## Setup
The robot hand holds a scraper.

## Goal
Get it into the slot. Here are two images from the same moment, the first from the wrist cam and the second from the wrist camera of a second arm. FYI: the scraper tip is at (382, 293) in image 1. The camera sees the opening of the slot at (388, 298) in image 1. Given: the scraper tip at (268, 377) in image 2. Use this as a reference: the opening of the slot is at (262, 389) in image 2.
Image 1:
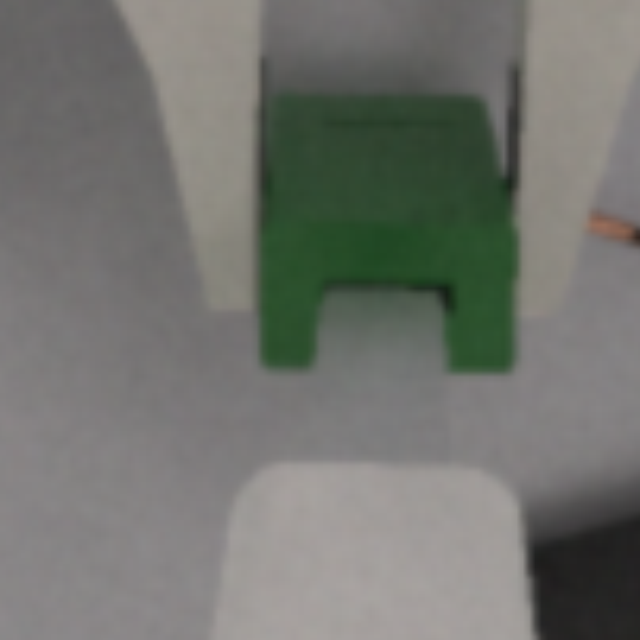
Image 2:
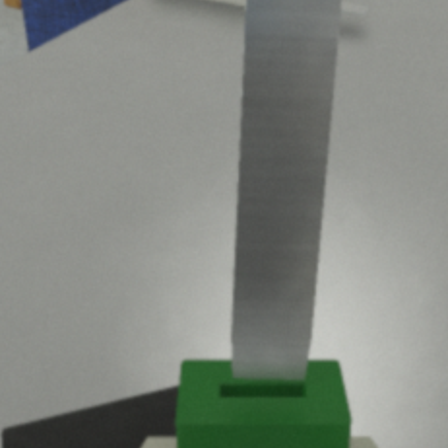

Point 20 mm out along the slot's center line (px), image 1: (393, 364)
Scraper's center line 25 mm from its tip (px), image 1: (380, 372)
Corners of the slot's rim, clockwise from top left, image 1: (324, 283), (453, 285), (453, 314), (323, 311)
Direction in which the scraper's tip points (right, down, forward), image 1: [0.05, -0.21, 0.98]
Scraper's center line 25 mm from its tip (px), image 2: (277, 239)
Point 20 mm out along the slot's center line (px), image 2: (264, 283)
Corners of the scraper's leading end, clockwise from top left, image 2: (232, 374), (303, 375), (304, 379), (232, 378)
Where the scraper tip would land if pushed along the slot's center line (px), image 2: (267, 397)
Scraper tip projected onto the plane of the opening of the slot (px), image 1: (381, 281)
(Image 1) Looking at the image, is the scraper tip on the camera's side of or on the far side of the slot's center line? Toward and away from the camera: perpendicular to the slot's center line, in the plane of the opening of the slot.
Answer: Camera's side
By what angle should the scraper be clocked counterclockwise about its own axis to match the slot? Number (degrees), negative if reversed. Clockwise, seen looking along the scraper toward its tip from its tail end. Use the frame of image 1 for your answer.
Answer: 0
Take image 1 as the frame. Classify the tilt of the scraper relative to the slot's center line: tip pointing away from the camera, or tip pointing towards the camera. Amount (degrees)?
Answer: 1° away
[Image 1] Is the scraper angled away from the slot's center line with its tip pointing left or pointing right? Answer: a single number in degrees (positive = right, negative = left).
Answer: 2
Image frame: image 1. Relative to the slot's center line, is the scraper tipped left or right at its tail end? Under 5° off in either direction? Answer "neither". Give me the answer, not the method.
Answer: neither
